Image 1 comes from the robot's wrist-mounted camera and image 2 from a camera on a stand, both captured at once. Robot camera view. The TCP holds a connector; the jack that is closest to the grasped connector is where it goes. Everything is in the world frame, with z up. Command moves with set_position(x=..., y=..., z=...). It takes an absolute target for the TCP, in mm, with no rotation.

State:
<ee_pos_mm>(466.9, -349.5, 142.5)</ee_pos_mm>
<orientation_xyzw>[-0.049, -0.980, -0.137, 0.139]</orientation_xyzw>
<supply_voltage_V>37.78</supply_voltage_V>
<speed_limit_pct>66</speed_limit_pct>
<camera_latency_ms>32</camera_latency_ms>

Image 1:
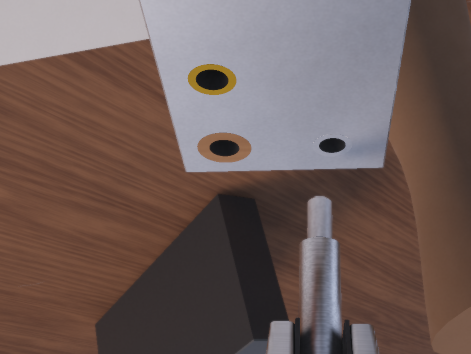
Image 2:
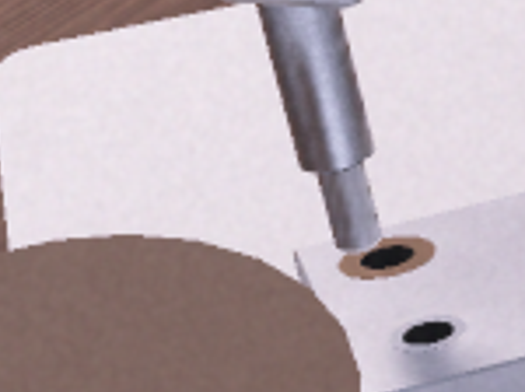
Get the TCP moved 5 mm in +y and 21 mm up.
set_position(x=466.9, y=-344.5, z=163.5)
